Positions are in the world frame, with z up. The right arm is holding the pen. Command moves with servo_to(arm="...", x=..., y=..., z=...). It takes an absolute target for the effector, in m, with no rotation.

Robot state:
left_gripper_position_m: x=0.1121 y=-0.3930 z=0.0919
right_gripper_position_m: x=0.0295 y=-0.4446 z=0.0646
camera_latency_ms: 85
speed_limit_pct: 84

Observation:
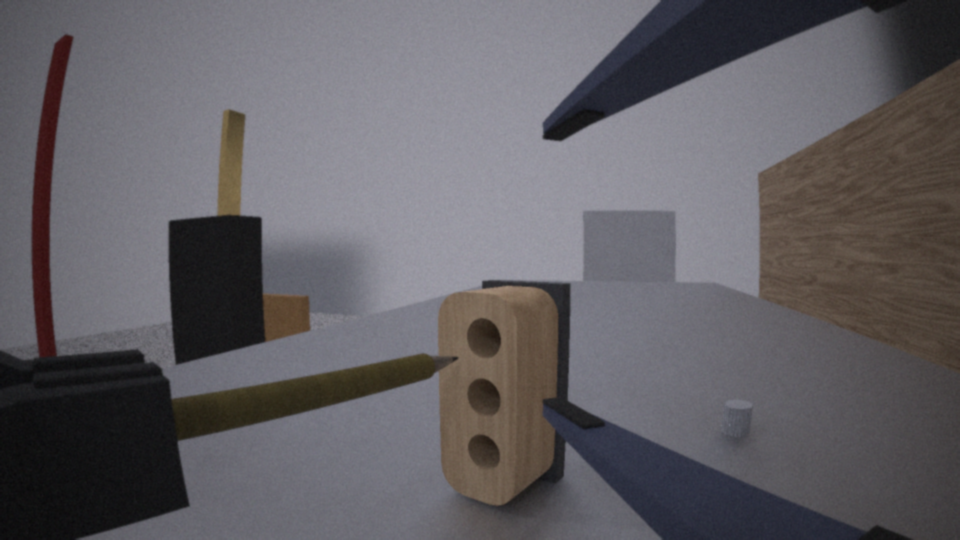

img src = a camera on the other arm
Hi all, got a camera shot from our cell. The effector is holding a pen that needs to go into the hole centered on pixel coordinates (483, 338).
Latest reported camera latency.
85 ms
